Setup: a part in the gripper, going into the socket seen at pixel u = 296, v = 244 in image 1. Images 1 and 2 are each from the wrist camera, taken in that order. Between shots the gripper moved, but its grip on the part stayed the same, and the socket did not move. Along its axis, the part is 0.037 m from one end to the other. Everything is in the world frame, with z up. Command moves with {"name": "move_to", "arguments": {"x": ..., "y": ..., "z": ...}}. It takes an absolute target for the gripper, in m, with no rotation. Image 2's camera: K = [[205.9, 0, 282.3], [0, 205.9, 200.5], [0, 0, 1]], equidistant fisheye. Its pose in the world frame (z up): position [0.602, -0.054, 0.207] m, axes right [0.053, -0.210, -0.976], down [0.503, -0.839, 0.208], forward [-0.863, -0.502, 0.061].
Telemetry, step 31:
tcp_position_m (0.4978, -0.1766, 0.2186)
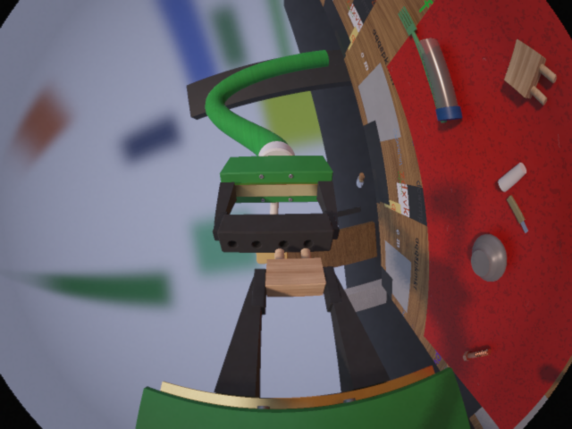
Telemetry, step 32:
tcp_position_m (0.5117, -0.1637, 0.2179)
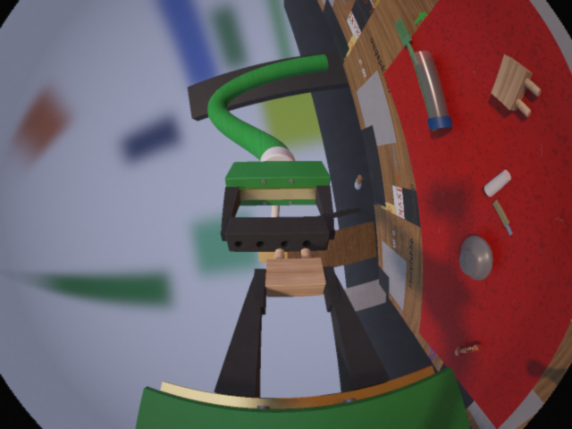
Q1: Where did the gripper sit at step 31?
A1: (0.4978, -0.1766, 0.2186)
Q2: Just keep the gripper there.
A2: {"name": "move_to", "arguments": {"x": 0.5117, "y": -0.1637, "z": 0.2179}}
